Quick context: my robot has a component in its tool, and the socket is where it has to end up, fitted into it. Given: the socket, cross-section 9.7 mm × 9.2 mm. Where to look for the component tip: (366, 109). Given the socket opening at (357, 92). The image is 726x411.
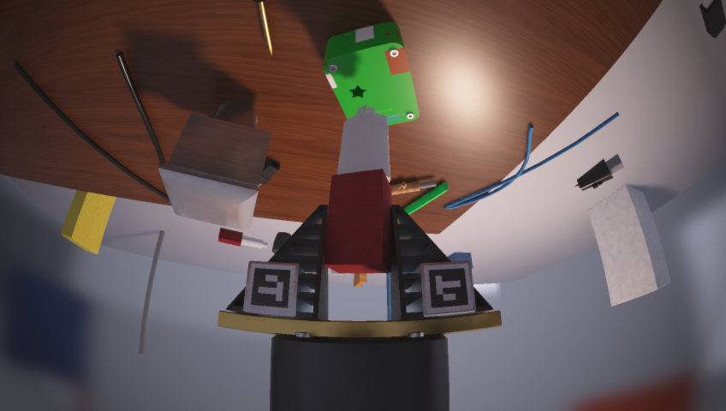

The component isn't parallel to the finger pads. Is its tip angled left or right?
right

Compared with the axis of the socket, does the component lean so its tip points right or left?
right

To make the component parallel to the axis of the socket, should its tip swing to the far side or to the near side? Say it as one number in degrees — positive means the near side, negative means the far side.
-3

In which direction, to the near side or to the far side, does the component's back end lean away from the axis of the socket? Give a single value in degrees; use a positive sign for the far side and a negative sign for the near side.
+3

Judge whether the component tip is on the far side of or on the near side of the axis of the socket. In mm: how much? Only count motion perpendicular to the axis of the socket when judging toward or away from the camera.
near side, 1 mm

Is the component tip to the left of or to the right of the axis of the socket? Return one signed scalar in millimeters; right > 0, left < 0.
+4

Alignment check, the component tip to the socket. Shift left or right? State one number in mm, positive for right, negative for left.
-4
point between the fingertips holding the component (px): (359, 208)
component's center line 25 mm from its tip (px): (364, 149)
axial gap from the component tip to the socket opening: 15 mm
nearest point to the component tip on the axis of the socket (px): (357, 111)
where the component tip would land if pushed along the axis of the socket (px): (365, 90)
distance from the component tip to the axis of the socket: 4 mm
